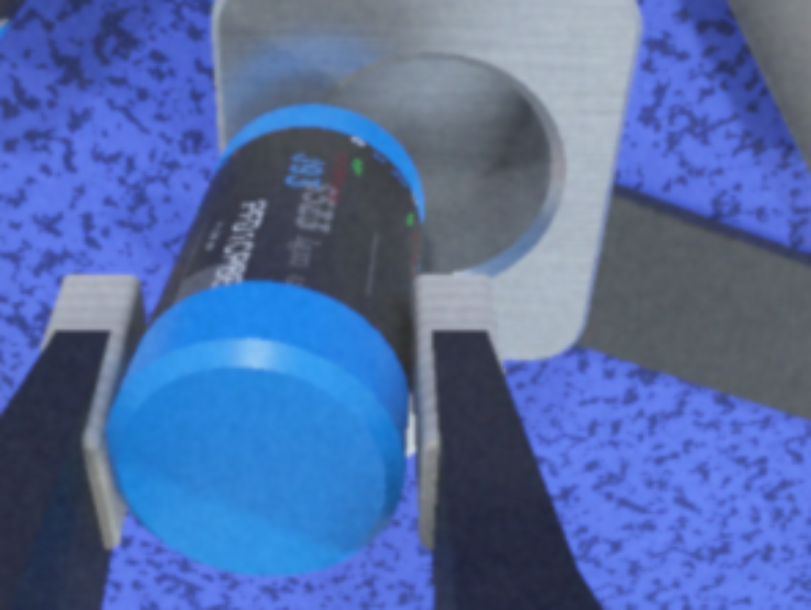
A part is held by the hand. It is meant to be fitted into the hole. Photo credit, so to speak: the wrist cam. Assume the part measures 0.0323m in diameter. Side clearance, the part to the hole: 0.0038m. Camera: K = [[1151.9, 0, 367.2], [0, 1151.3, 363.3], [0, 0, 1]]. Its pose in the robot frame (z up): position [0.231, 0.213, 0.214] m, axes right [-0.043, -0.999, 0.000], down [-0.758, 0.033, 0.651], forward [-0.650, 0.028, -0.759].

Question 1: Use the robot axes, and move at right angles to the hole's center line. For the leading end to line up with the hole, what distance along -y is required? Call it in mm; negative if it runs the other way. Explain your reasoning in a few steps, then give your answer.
Move right ≈ 16.7 mm, along [-0.03, -1.00, 0.00]
Move to the far side ≈ 0.5 mm, along [-1.00, 0.03, 0.00]
y: 16.7 × -1.0 + 0.5 × 0.03 = -16.7 mm
So: 16.7
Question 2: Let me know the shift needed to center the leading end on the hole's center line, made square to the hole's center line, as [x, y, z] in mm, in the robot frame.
[-1.1, -16.6, 0.0]
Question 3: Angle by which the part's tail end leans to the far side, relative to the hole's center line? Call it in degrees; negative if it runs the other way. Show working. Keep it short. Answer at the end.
If it were straight, the part would be seen about 33° from end-on
It's seen about 27° from end-on
Its tail end leans 33 - 27 = 6° to the near side, so its leading end points to the far side
So: -6
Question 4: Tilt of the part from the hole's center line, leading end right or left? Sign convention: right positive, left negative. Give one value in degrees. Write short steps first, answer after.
Leading end at (318, 200)
50 mm back along its center line: (273, 387)
If it were straight, that would be at (304, 426)
The difference has a component of 29.0 px left
At about 8.44 px/mm, that's 29.0 / 8.44 = 3.4 mm
Its tail end leans asin(3.4 / 50) = 4° that way, so its leading end points right
So: 4
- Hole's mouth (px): (425, 182)
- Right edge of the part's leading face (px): (410, 202)
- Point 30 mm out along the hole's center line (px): (434, 298)
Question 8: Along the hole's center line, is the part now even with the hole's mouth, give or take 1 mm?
No
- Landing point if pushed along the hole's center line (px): (319, 180)
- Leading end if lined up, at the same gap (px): (427, 202)
